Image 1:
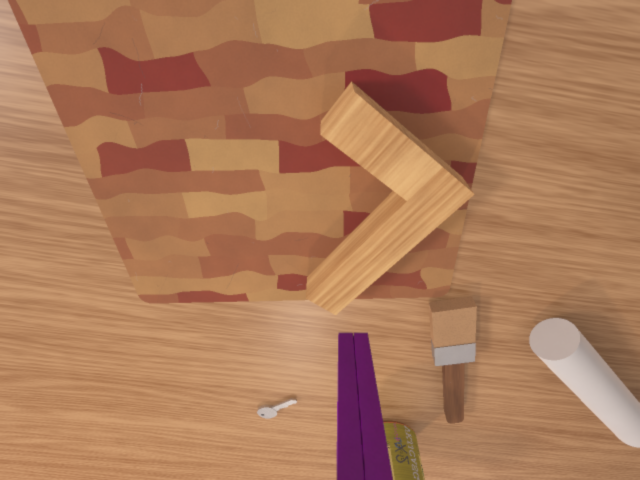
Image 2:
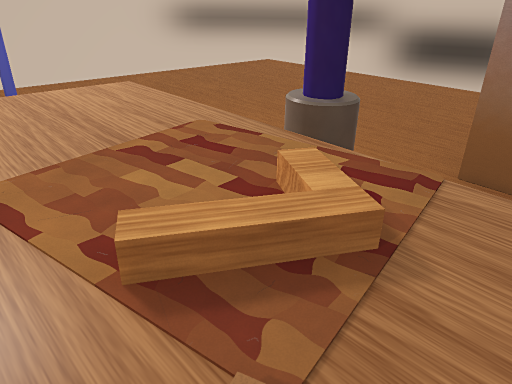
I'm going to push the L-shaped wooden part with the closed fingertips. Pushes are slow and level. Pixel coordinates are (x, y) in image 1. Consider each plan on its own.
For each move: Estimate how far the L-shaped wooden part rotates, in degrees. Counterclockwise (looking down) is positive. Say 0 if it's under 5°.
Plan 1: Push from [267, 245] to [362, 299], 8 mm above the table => 28
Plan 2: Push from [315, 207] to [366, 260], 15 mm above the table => 18
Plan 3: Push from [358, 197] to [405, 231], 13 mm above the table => 0
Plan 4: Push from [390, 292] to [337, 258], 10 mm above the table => -21
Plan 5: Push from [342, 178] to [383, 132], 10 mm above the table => -16
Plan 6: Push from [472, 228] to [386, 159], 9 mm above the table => 35
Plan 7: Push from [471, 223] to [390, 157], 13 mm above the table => 35
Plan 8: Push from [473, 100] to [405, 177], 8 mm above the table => 0
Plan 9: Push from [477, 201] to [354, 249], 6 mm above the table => -14
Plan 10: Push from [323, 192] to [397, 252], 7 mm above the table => 25
